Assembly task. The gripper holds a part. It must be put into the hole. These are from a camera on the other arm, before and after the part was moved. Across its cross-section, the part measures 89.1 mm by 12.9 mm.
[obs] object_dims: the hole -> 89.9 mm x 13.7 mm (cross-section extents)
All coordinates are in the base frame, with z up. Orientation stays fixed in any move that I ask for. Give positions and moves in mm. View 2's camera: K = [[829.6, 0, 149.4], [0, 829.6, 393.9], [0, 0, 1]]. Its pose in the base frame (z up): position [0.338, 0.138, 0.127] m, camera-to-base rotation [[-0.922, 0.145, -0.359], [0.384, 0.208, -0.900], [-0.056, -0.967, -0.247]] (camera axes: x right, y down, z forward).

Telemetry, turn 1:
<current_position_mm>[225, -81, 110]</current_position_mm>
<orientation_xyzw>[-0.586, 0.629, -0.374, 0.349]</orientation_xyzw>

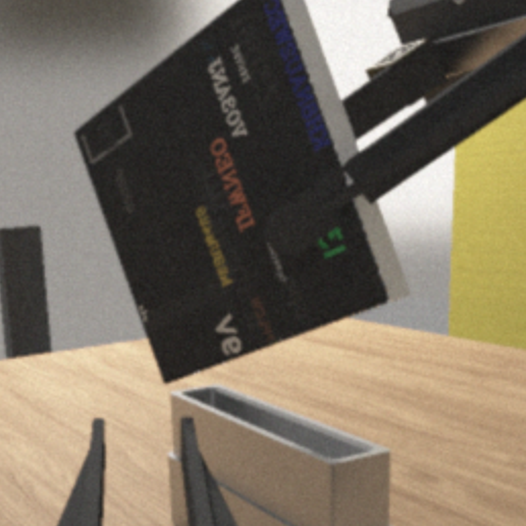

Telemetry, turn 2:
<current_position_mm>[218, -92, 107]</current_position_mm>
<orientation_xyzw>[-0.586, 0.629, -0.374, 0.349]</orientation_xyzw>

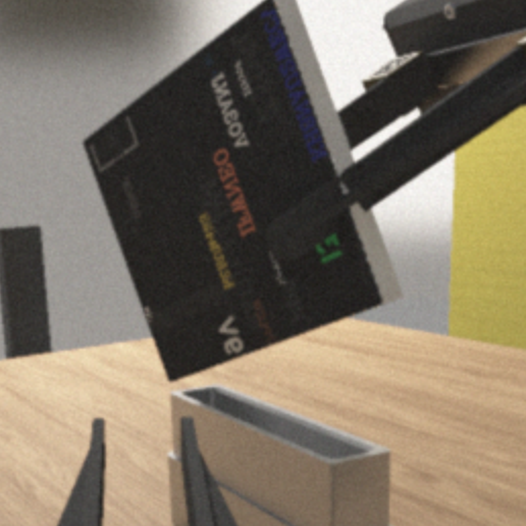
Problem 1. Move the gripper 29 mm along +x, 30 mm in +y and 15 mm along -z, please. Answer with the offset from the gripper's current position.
[29, 30, -15]
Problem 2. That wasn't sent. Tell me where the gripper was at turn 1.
[225, -81, 110]
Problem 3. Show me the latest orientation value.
[-0.586, 0.629, -0.374, 0.349]
